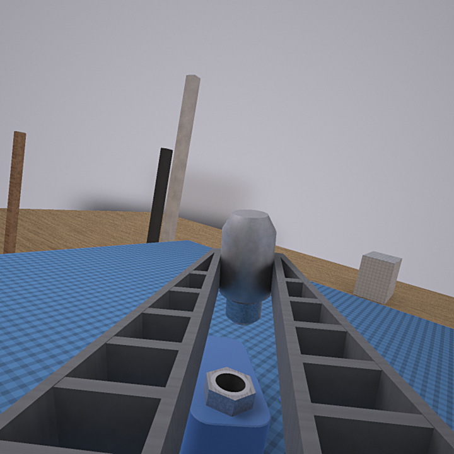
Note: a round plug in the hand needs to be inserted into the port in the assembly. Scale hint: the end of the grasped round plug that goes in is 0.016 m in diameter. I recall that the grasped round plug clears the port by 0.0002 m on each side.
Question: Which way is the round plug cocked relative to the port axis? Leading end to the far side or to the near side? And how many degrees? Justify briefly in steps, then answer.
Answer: If it were straight, the round plug would be seen about 67° from end-on
It's seen about 59° from end-on
Its top leans 67 - 59 = 8° to the near side, so its leading end points to the far side
Answer: 8° to the far side
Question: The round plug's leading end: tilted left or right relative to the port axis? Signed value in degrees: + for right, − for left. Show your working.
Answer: Leading end at (242, 318)
30 mm back along its center line: (247, 256)
If it were straight, that would be at (255, 255)
The difference has a component of 7.6 px left
At about 2.3 px/mm, that's 7.6 / 2.3 = 3.3 mm
Its top leans asin(3.3 / 30) = 6° that way, so its leading end points right
Answer: +6
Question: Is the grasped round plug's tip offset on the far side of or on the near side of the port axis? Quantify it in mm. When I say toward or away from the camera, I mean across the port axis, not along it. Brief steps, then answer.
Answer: Leading end at (242, 318), port at (230, 382)
Gap along the axis ≈ 44.0 mm
Pushed straight in, it lands at (225, 405)
Its miss has a component of 23.7 px to the near side
Scale that way ≈ 1.24 px/mm
Offset = 23.7 / 1.24 = 19.1 mm
Answer: 19.1 mm to the near side
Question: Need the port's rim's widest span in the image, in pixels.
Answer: 31
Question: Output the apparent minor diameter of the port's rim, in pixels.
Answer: 18
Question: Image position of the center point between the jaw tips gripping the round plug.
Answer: (246, 266)
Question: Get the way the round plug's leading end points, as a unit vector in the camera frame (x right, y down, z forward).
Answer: [-0.05, 0.96, 0.27]
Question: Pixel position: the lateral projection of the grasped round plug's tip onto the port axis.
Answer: (246, 304)
